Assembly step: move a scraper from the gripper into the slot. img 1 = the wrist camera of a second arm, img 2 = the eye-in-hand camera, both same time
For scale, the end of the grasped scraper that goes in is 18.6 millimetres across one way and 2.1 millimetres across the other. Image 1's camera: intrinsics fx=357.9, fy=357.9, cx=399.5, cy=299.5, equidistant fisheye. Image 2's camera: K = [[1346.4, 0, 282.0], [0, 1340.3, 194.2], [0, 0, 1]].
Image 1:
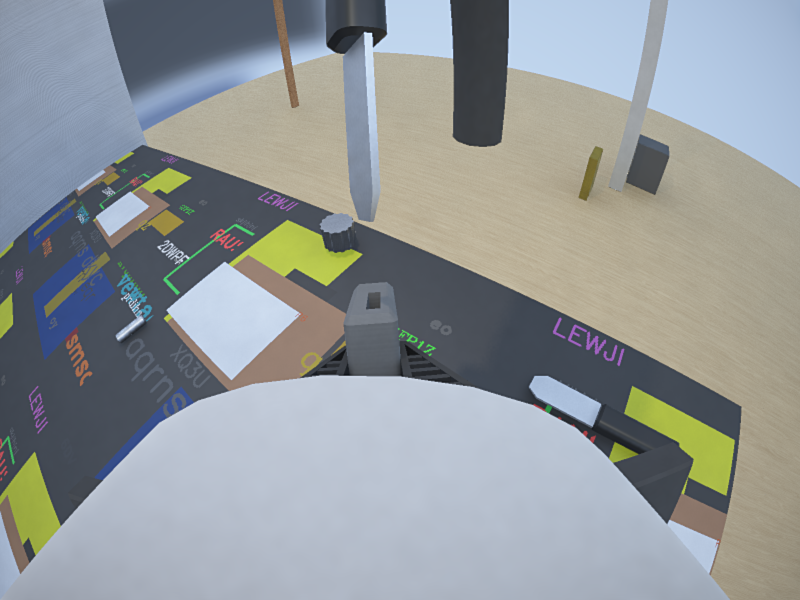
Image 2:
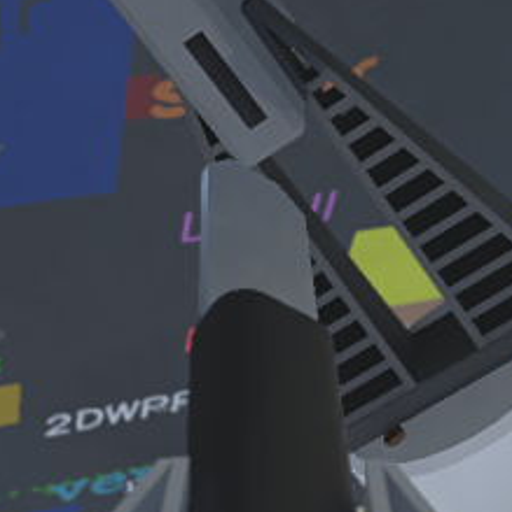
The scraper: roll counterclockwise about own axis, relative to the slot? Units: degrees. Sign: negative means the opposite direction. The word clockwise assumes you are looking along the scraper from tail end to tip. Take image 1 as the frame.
22
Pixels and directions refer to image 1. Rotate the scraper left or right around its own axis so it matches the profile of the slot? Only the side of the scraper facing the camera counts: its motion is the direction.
left
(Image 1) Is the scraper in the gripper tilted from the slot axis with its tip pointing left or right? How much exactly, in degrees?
0°
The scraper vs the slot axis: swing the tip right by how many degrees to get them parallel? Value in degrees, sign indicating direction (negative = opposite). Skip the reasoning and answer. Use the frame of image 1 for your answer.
0
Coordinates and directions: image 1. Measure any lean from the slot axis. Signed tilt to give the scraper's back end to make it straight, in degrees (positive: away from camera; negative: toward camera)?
+4°
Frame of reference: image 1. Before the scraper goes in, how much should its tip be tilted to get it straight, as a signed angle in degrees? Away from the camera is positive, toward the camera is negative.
-4°
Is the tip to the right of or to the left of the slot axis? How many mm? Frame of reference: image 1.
0.5 mm left
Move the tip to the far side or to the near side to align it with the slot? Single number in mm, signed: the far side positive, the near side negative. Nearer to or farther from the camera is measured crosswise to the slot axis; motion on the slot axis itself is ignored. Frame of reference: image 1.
9.5
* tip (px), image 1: (366, 220)
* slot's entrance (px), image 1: (373, 299)
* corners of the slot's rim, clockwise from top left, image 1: (368, 292), (380, 291), (380, 308), (365, 309)
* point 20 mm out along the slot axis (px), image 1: (368, 236)
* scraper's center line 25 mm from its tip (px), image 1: (360, 130)
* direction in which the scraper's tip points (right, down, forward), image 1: [0.05, 0.95, 0.32]
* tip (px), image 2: (252, 173)
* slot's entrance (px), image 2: (225, 81)
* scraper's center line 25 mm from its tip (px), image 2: (256, 245)
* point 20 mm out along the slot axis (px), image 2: (220, 119)
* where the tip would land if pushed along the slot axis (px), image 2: (256, 120)
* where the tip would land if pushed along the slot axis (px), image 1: (373, 308)
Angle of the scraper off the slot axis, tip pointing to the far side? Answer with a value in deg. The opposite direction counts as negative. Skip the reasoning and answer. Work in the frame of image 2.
-3
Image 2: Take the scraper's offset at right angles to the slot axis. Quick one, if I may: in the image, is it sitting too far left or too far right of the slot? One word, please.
right
